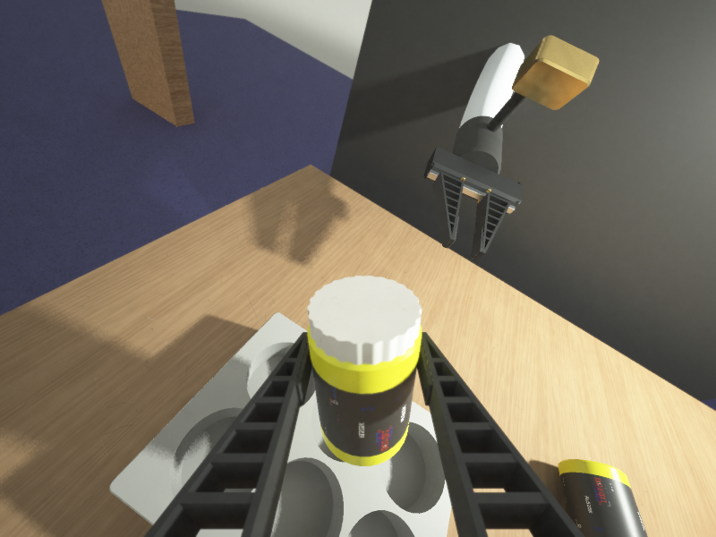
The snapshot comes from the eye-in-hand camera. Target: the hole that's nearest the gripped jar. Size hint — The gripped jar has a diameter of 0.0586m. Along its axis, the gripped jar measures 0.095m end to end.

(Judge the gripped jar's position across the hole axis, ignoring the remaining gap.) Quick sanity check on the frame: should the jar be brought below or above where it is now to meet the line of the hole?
Above
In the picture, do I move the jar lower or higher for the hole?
Move it higher in the picture.
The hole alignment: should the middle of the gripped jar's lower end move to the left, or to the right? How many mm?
Right, 0.7 mm
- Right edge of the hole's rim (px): (380, 420)
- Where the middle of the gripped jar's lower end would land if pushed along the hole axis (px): (345, 429)
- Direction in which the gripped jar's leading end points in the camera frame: [0.00, 0.88, 0.48]
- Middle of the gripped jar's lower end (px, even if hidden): (364, 418)
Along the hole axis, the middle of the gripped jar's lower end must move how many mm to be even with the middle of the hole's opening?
Can't tell exactly from this far: probably 41 to 67 mm. A closer look would settle it.
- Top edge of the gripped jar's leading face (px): (364, 383)
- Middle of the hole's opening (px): (346, 418)
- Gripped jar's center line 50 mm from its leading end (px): (364, 366)
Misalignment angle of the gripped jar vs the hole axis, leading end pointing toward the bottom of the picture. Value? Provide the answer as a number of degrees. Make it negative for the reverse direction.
21
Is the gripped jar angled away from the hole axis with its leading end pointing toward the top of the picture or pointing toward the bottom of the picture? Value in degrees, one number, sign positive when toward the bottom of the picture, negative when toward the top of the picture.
21
